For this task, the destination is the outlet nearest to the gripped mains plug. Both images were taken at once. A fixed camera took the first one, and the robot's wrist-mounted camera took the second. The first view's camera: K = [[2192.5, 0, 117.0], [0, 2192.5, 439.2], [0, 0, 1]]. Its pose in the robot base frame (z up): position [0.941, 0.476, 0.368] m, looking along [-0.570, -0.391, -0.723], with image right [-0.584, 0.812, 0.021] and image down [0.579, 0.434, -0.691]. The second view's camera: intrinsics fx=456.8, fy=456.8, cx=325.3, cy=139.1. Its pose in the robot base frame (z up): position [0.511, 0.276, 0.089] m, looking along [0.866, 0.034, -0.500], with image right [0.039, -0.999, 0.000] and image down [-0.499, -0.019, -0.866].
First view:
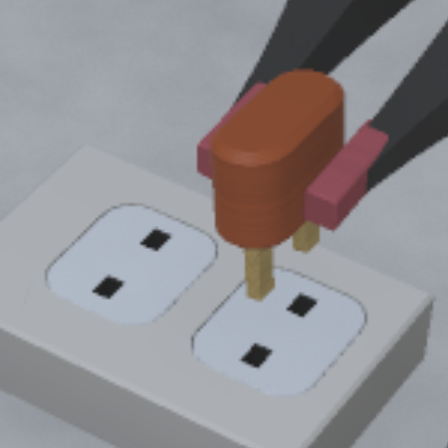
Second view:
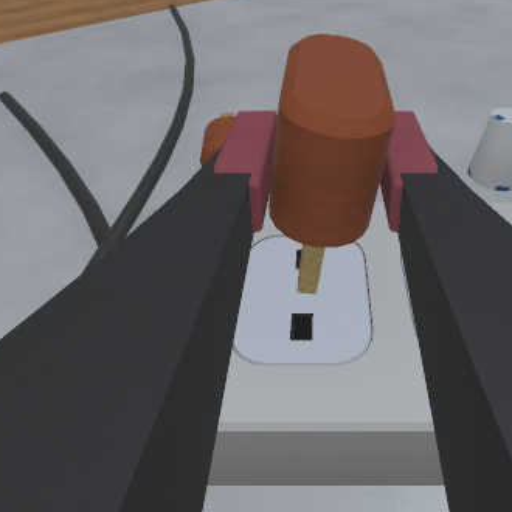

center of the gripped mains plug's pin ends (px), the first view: [283, 269]
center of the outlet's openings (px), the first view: [279, 330]
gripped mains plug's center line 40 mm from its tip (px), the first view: [278, 128]
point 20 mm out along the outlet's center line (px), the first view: [285, 269]
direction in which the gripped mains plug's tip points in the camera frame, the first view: [0.08, 0.76, 0.65]
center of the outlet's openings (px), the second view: [303, 290]
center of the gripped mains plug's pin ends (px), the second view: [308, 245]
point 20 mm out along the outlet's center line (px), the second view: [301, 230]
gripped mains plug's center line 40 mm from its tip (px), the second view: [334, 93]
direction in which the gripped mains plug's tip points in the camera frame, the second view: [-0.14, 0.84, 0.52]
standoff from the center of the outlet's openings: 17.4 mm
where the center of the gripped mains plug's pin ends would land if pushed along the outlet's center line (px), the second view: [310, 297]
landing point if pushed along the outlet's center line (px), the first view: [278, 322]
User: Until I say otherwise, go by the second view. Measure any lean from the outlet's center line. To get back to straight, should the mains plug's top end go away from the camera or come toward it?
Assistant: Away
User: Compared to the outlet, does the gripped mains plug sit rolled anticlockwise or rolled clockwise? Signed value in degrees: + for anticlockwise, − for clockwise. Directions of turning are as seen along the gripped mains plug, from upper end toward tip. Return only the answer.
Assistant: 0
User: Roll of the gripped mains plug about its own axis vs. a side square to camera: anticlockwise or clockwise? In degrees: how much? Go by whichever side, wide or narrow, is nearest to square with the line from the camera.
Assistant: anticlockwise, 5 deg
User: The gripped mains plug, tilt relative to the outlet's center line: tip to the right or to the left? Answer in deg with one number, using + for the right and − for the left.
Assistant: -8
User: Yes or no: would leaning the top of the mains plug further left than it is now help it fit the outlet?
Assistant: yes
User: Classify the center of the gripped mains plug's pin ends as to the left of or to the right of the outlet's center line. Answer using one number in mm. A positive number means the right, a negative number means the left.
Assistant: 1.6
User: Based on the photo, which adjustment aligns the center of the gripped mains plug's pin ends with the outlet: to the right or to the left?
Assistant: left
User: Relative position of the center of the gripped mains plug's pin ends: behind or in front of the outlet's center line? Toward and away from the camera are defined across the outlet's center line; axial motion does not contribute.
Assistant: in front
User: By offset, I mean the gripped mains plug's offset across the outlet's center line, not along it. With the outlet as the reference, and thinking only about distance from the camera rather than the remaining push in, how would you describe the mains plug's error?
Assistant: Closer to the camera than the target
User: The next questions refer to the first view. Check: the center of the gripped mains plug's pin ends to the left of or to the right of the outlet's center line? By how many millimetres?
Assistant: left, 0.5 mm
